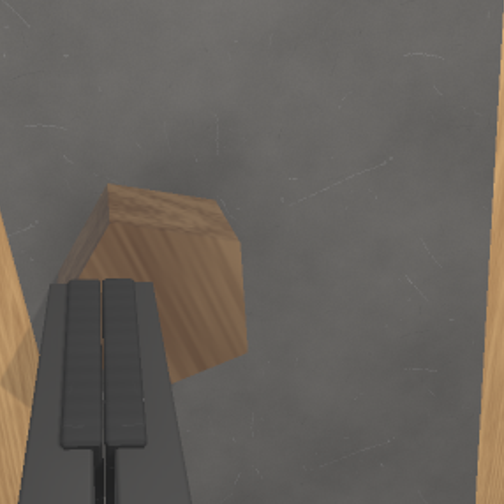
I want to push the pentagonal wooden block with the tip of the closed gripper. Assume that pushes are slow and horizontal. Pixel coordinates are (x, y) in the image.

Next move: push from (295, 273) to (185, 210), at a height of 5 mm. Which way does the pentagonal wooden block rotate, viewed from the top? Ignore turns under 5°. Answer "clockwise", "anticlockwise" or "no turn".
anticlockwise
